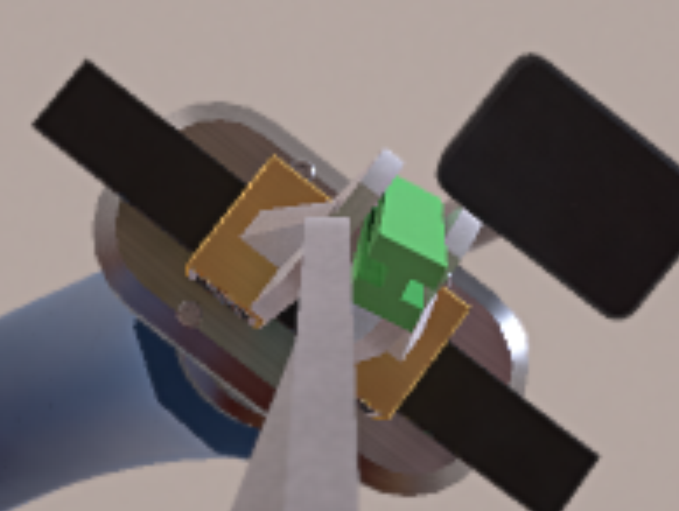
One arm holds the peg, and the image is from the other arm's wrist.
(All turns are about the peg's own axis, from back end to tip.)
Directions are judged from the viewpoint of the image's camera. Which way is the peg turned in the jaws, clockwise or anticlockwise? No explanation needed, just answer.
anticlockwise
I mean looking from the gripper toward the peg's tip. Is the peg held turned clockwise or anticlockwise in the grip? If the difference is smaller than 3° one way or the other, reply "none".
clockwise
